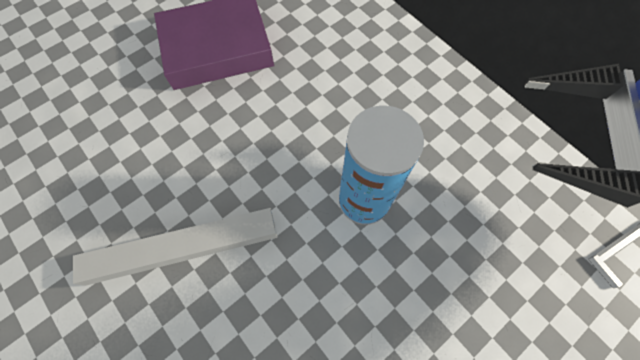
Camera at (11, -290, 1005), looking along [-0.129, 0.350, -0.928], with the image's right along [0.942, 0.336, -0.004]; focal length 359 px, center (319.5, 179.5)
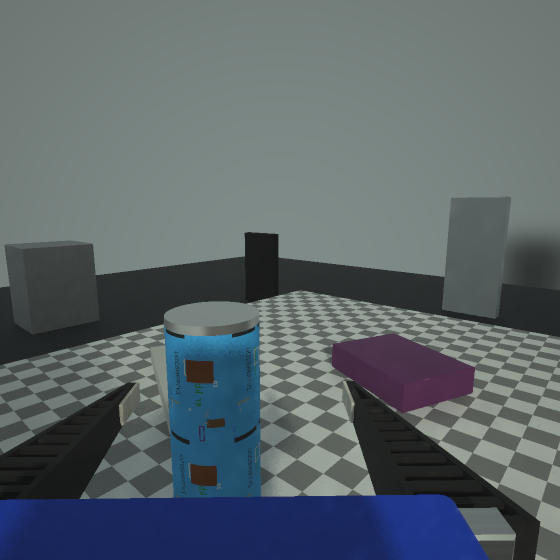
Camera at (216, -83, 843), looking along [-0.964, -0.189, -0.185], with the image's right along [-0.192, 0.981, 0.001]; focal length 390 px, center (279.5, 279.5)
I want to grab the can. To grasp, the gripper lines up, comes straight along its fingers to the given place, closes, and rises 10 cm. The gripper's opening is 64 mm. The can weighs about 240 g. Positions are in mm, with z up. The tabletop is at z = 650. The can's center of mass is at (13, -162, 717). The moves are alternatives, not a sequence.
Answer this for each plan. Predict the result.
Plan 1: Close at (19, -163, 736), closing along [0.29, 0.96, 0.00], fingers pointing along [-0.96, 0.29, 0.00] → It's held firmly, and lifts cleanly.
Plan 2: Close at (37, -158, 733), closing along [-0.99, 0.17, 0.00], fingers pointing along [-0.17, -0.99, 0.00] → A finger hits the can on the way in.
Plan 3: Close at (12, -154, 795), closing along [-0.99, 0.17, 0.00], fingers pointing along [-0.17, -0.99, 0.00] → The fingers miss it, and close on air.
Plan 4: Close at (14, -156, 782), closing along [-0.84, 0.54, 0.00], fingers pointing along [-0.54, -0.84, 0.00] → It's held firmly, and lifts cleanly.
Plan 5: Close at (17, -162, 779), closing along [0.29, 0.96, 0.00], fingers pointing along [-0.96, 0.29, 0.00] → It's held firmly, and lifts cleanly.
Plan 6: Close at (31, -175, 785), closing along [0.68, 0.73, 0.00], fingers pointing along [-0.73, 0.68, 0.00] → It slips out as the fingers close.
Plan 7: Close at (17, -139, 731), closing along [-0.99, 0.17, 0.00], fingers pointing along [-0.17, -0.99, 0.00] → It slips out as the fingers close.
